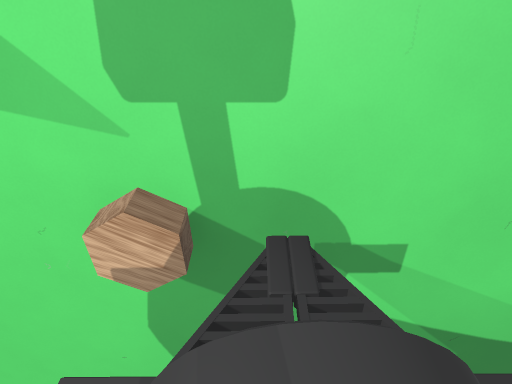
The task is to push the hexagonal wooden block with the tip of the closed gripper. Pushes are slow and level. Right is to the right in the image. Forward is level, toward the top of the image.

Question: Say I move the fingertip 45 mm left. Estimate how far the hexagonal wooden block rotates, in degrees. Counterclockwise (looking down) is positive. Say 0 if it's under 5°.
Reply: 0
